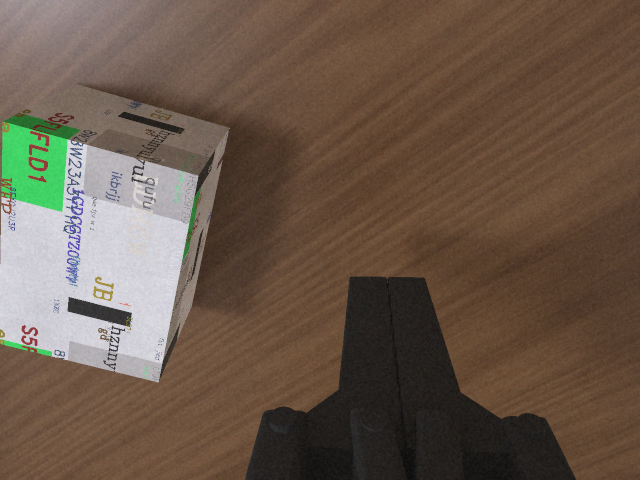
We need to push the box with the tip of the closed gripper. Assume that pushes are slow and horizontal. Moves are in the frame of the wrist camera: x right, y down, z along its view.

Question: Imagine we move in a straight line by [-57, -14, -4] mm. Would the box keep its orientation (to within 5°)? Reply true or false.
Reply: false
